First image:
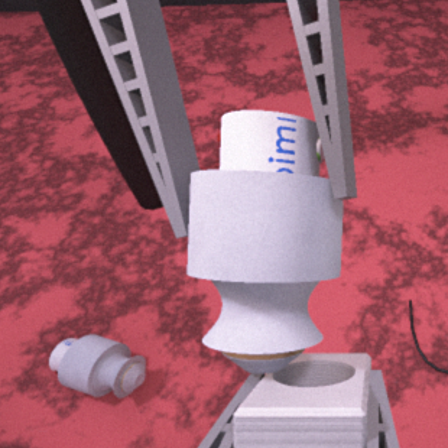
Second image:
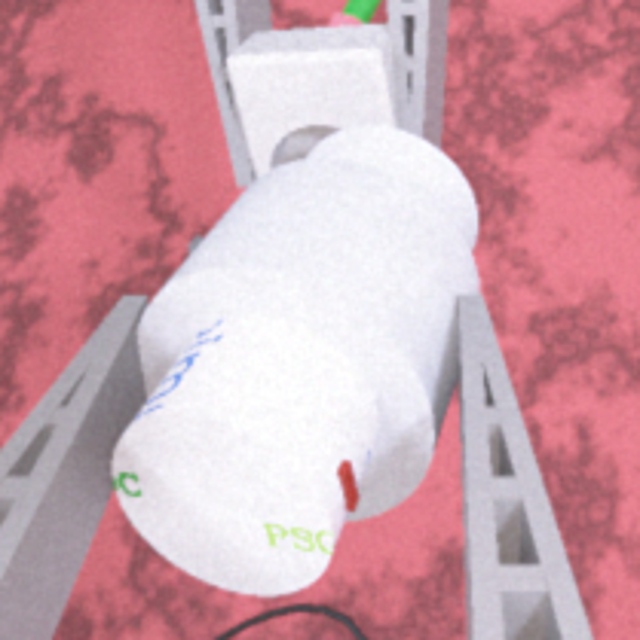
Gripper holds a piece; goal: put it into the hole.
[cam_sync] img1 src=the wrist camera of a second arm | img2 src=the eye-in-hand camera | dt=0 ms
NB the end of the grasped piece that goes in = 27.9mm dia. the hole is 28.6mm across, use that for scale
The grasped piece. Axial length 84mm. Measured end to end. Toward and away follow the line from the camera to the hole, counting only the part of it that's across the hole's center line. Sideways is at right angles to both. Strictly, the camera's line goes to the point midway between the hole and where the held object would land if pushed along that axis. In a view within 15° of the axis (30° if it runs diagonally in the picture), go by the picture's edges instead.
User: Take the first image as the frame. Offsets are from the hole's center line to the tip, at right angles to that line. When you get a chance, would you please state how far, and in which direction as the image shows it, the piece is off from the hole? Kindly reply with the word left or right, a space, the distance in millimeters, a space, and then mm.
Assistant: left 17 mm
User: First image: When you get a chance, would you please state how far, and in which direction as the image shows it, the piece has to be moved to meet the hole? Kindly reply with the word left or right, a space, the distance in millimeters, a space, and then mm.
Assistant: right 17 mm
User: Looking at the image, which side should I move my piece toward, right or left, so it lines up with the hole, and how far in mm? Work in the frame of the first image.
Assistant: Right, 17 mm
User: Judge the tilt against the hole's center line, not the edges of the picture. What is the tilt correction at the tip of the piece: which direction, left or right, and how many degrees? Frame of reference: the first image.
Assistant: Right, 2°
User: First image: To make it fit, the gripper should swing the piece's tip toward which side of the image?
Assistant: Right
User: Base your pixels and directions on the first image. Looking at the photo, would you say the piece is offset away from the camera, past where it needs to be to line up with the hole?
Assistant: Yes
